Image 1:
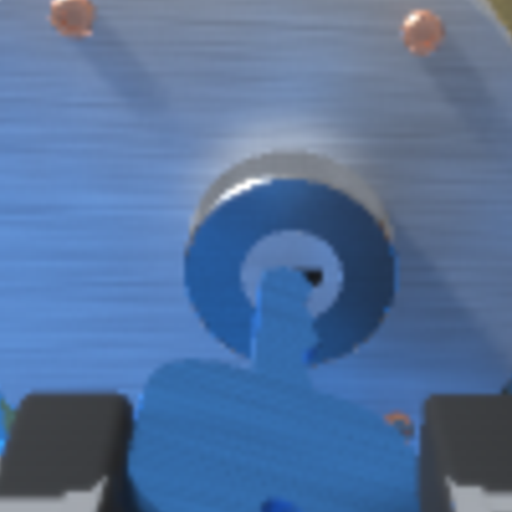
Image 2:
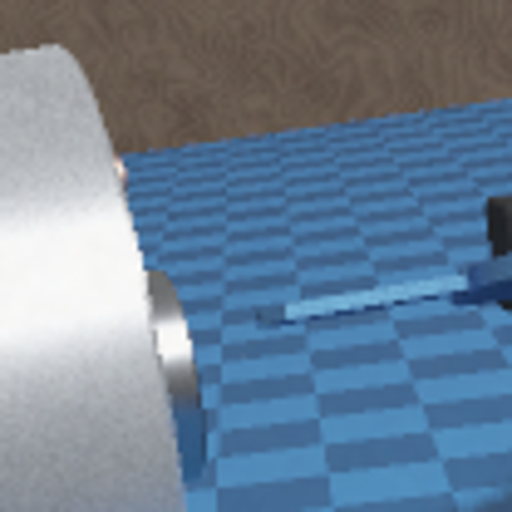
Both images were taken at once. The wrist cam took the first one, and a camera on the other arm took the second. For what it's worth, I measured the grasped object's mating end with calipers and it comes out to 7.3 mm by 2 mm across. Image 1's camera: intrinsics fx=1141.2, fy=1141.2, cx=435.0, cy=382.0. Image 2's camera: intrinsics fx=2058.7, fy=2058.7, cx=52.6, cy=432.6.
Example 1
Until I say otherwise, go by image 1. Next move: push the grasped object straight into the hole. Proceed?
Not yet. Turn the grasped object 18.7 degrees counterclockwise, as seen from its rear end. Shift the grasped object 5 mm farther from the camera. Then slide it straight in.

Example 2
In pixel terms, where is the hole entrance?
[292, 277]

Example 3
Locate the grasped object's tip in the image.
[290, 276]

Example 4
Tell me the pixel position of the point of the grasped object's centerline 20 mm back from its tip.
[286, 357]

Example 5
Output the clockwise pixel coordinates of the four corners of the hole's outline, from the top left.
[262, 268], [321, 269], [321, 286], [262, 284]

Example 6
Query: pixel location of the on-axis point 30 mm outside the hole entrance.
[291, 394]

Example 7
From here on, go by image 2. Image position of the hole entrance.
[180, 375]

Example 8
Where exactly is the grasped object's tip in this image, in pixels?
[258, 320]

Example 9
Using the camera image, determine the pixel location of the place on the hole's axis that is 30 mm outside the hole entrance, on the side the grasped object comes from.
[401, 334]

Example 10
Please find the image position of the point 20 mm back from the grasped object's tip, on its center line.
[406, 294]

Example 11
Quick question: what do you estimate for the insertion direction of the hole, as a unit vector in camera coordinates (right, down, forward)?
[-0.98, 0.18, -0.09]

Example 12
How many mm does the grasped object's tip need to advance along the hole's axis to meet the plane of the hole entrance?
11 mm

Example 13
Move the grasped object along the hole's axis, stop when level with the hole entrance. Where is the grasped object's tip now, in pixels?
[175, 335]

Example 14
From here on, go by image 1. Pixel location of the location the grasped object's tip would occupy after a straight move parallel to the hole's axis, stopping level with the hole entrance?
[290, 239]
